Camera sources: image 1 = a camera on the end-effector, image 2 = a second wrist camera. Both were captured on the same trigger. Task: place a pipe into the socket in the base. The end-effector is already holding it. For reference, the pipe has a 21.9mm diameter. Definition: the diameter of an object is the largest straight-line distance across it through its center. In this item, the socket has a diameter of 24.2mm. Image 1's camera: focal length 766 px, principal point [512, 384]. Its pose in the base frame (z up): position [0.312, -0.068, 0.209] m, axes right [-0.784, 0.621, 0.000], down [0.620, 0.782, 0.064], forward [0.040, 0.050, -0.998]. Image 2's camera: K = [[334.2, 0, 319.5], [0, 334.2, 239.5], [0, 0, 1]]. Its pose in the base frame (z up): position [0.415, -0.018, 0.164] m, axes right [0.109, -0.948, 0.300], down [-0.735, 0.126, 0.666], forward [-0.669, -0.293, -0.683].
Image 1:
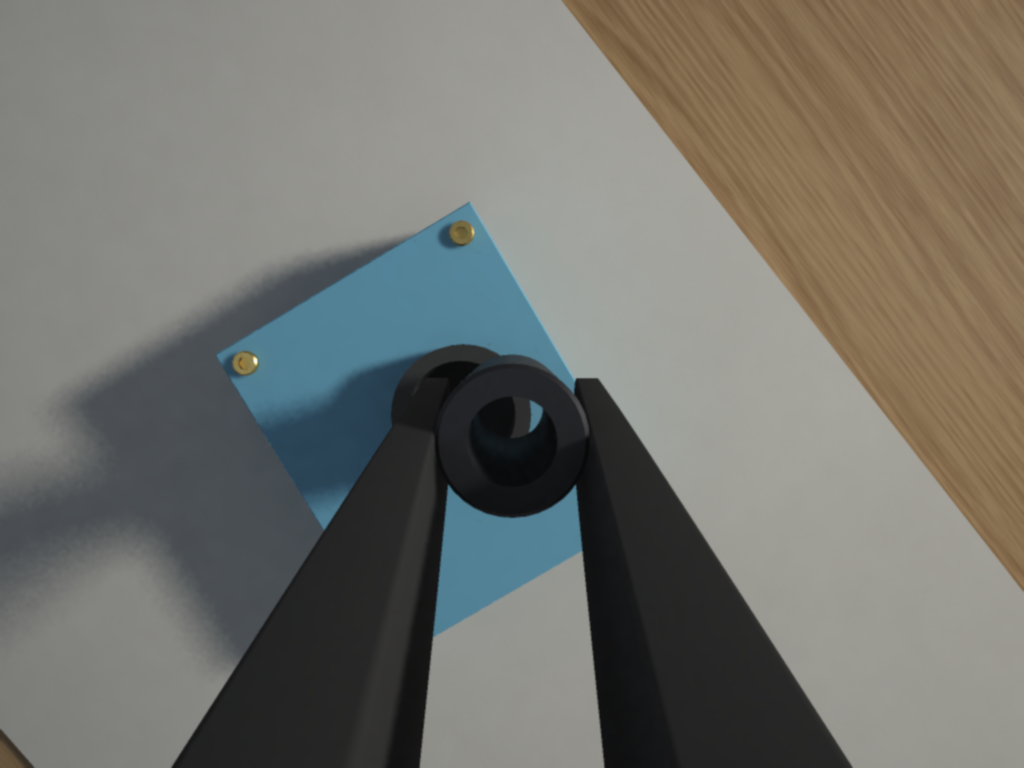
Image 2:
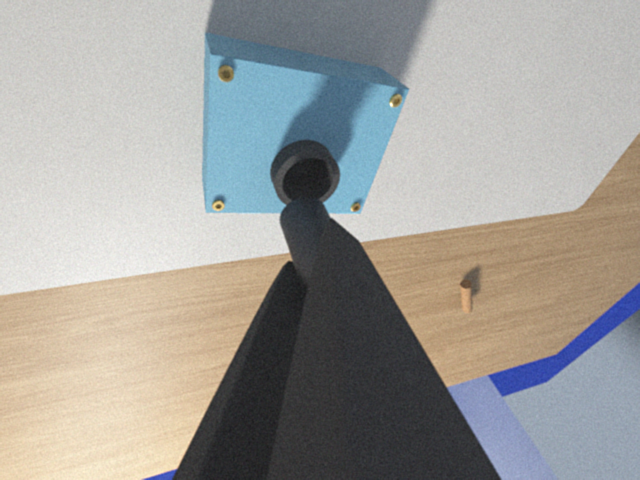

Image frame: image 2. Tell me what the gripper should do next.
Move the pipe 9 mm right and 8 mm towards the camera. Then guide it straight in.
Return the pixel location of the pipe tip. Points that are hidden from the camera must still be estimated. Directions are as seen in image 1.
[512, 407]
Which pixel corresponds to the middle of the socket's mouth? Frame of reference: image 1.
[461, 415]
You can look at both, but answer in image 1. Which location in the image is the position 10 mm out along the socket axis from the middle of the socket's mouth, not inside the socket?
[457, 420]
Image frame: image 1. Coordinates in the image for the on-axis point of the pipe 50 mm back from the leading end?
[512, 440]
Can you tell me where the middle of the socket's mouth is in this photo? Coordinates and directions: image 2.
[308, 181]
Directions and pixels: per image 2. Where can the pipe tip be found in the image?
[303, 216]
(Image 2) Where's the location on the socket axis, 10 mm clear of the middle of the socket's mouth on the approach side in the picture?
[314, 194]
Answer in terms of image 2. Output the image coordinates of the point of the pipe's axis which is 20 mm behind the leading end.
[316, 247]
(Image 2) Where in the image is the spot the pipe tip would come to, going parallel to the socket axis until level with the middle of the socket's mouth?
[296, 201]
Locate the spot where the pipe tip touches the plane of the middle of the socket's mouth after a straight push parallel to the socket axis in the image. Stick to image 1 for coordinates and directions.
[512, 402]
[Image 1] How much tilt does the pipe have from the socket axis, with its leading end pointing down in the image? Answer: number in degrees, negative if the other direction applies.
0
